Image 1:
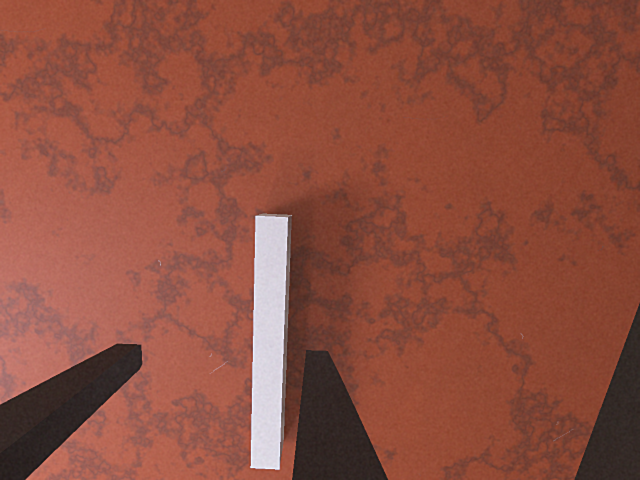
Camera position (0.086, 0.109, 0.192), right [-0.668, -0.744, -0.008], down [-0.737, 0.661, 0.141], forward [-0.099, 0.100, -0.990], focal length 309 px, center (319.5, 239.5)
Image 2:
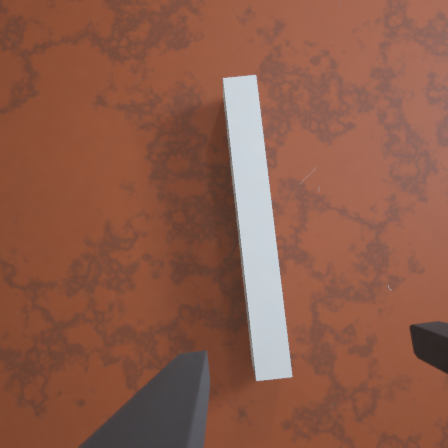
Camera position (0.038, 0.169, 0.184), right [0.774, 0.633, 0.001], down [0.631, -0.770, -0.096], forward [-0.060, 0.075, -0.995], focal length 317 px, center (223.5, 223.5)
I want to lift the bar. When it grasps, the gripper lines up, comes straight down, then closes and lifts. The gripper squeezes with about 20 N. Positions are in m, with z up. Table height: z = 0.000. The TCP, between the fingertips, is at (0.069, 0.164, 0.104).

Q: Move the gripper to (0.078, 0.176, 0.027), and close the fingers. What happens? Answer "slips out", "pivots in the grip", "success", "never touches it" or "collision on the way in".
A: never touches it

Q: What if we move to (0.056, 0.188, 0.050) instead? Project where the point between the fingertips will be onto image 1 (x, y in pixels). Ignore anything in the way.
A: (243, 349)

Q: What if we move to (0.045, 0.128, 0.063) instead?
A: (352, 295)

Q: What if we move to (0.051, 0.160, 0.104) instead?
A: (274, 390)
